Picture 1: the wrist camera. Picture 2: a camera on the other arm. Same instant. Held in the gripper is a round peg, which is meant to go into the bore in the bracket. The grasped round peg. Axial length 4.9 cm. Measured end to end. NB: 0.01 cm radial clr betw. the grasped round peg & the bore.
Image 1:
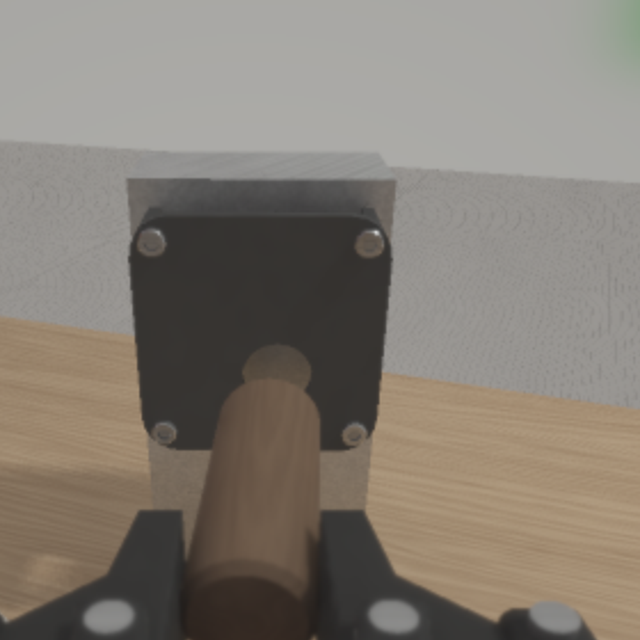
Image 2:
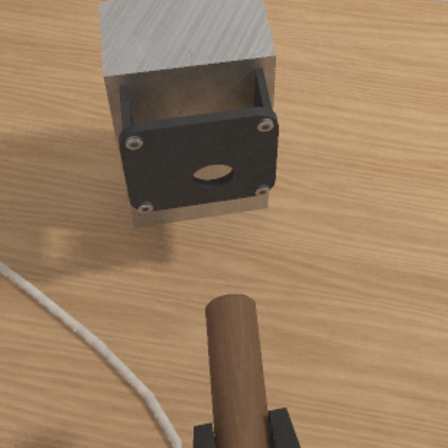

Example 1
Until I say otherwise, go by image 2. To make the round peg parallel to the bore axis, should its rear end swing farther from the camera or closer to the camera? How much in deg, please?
0 degrees

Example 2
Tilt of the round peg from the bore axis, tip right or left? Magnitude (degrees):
Right, 3 degrees

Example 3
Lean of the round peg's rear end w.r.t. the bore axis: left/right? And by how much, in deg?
Left, 3 degrees

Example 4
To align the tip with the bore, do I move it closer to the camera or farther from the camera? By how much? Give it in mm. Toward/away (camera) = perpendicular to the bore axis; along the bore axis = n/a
Farther, 18.3 mm

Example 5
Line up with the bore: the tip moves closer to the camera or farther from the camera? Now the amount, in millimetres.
Farther, 18.3 mm
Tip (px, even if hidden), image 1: (269, 421)
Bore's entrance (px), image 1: (277, 377)
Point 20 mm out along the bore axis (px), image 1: (278, 415)
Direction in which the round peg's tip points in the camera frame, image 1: [0.07, -0.55, 0.83]
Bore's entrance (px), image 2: (213, 176)
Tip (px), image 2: (230, 302)
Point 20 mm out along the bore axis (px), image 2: (220, 222)
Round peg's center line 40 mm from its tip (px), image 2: (242, 434)
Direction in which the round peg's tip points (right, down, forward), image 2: [-0.13, -0.76, 0.64]
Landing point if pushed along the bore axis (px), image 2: (206, 151)
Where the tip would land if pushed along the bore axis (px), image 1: (269, 302)
